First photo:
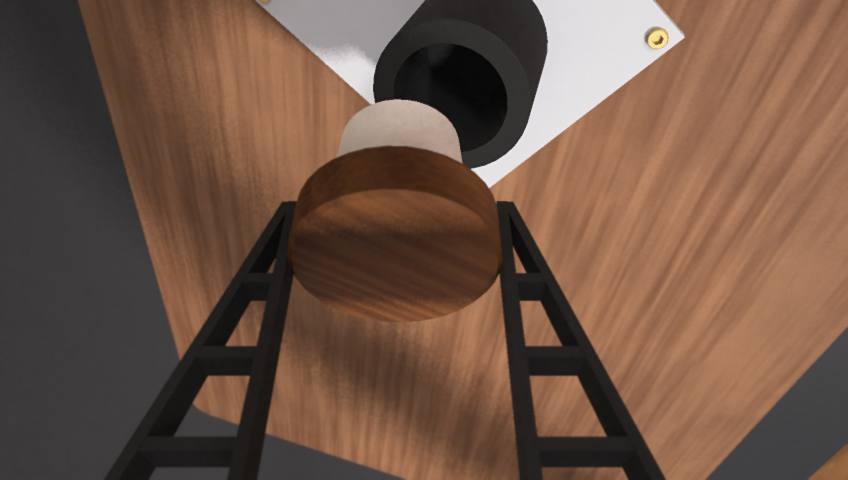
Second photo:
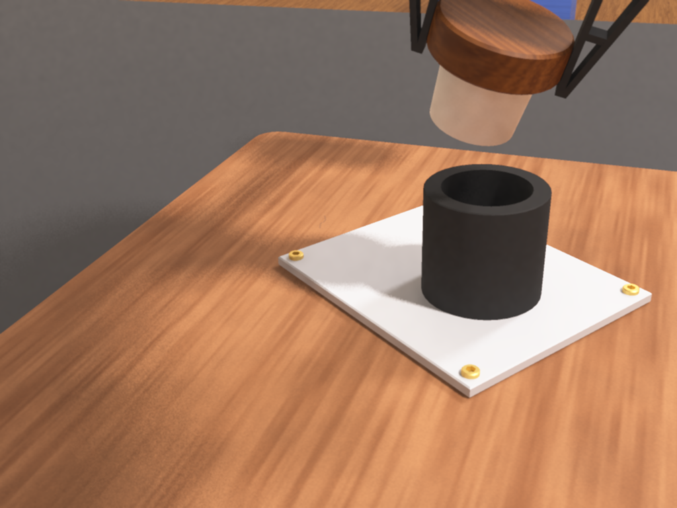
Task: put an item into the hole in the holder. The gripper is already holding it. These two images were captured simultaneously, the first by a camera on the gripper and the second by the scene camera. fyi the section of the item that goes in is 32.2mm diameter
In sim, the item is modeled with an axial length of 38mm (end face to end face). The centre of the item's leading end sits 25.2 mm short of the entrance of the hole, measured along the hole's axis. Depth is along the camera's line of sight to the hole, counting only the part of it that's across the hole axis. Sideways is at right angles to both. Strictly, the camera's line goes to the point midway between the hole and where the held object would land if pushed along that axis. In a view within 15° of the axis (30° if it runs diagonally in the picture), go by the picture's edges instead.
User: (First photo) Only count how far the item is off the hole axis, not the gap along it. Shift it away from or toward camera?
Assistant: Toward
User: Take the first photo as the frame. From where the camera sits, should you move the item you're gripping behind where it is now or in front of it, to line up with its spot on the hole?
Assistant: In front
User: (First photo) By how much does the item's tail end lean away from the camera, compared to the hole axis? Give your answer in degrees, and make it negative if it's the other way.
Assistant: 3
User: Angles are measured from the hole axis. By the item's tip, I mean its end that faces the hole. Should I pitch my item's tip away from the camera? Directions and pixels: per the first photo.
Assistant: Yes.
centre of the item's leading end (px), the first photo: [400, 148]
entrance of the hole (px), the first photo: [449, 101]
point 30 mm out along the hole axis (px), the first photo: [420, 155]
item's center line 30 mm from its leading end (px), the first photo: [396, 239]
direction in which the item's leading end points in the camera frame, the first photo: [0.00, -0.76, 0.64]
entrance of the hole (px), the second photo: [486, 187]
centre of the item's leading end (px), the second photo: [471, 120]
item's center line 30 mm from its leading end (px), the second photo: [498, 42]
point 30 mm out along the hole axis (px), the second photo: [491, 106]
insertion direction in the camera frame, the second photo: [0.03, 0.88, 0.47]
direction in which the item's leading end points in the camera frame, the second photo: [-0.18, 0.73, 0.66]
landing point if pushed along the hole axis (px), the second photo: [468, 187]
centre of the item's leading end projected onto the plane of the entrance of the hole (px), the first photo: [426, 103]
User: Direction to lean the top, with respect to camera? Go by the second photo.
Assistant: Away from the camera.
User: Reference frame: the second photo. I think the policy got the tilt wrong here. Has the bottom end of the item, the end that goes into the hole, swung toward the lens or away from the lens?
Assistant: away
